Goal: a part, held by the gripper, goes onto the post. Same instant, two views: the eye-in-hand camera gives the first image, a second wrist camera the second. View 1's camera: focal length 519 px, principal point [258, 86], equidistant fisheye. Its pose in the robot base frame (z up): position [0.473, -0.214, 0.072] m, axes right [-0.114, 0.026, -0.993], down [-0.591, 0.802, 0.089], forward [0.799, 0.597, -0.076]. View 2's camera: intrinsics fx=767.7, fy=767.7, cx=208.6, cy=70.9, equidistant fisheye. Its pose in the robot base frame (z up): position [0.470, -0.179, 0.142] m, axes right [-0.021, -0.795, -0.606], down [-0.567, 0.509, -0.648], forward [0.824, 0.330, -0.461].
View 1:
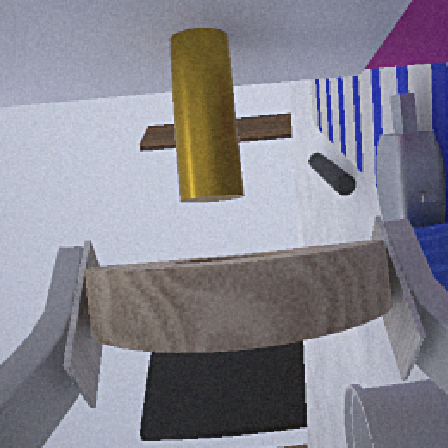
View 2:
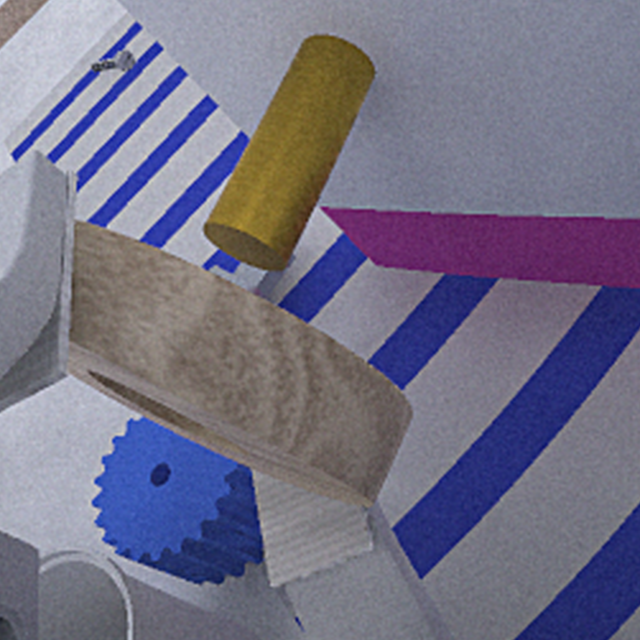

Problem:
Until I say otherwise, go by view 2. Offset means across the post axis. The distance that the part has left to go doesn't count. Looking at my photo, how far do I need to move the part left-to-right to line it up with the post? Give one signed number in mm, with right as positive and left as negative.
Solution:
-1.4 mm

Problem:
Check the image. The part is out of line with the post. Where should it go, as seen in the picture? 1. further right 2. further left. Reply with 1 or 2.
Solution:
2

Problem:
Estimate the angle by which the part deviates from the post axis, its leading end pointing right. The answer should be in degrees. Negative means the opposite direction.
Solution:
0

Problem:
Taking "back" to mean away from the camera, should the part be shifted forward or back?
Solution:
forward

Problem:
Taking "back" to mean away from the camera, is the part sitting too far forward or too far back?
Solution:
too far back

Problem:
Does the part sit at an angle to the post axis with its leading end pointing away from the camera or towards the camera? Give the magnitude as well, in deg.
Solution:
0°

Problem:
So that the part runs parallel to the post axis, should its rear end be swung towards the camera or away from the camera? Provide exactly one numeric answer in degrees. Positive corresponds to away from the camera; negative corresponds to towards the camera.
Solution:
0
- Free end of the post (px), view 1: [212, 199]
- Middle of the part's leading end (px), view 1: [235, 257]
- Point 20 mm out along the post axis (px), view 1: [222, 299]
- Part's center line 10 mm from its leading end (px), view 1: [240, 306]
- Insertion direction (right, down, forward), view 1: [-0.11, -0.95, 0.29]
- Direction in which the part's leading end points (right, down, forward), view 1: [-0.11, -0.95, 0.29]
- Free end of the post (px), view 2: [243, 248]
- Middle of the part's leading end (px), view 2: [210, 333]
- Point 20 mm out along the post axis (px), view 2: [175, 377]
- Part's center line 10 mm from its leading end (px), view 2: [176, 397]
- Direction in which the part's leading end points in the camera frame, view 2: [0.45, -0.76, 0.47]
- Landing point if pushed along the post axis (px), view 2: [249, 259]
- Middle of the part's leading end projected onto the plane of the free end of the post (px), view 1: [228, 198]
